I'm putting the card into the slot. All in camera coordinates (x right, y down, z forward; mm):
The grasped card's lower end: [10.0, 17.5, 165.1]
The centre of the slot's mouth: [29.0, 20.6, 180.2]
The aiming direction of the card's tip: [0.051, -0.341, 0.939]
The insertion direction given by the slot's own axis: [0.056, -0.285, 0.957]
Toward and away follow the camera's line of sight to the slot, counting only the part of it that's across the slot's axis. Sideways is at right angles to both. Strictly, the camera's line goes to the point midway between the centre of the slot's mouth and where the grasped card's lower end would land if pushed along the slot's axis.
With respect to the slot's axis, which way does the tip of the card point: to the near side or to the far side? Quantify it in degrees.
near side, 3 deg
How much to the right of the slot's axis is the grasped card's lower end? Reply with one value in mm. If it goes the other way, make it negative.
-16.8
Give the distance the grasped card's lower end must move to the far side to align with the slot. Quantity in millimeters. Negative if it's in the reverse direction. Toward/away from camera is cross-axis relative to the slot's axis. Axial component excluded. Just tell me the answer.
10.0
